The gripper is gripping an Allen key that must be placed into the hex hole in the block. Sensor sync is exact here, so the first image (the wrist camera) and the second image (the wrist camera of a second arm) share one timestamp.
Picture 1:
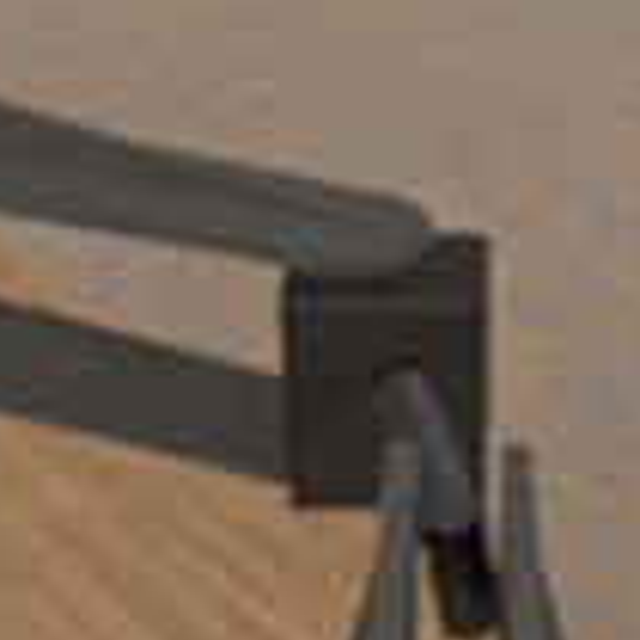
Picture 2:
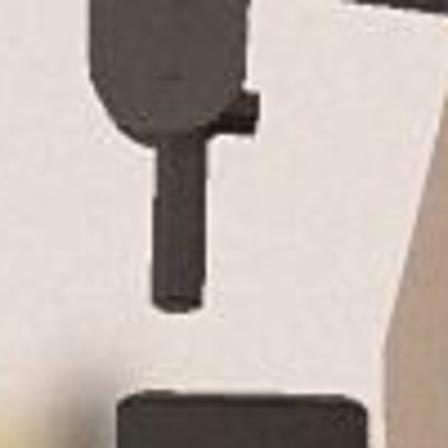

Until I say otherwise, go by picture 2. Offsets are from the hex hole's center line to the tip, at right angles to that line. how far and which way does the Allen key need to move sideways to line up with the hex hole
6.6 mm right
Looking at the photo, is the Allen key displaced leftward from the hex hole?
Yes
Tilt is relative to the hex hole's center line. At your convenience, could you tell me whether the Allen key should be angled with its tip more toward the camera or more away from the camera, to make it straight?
Away
